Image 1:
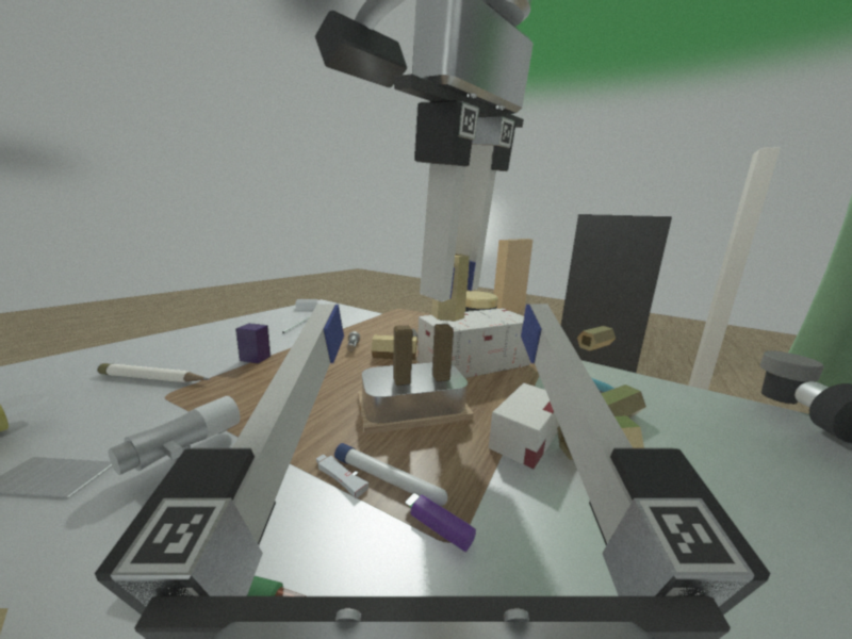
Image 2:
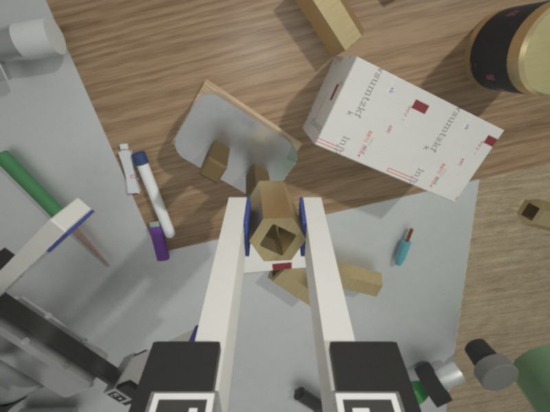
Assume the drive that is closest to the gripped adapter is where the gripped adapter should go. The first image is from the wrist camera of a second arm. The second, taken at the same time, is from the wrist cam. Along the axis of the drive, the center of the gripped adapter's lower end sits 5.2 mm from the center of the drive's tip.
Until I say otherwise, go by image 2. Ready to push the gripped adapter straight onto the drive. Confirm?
Not yet. Turn the gripped adapter 3° clockwise, as seen from its back end. Shift the gripped adapter 6.9 mm left and 0.8 mm away from the camera. Then guide it straight on.
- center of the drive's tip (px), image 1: (444, 325)
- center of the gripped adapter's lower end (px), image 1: (448, 317)
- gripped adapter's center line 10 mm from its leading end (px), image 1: (448, 304)
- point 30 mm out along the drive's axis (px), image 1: (446, 287)
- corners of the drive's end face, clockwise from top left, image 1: (435, 323), (448, 323), (452, 327), (439, 327)
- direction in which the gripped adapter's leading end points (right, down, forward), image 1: [-0.05, 0.96, 0.27]
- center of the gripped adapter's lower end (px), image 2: (270, 198)
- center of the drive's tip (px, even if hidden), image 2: (259, 197)
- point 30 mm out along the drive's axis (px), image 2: (261, 219)
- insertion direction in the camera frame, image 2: [-0.08, -0.42, 0.90]
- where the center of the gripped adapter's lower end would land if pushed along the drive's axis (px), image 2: (270, 195)
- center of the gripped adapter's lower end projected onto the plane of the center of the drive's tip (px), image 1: (447, 323)

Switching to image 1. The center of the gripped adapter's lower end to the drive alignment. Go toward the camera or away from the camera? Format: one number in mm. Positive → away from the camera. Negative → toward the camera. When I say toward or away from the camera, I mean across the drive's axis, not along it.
-6.4
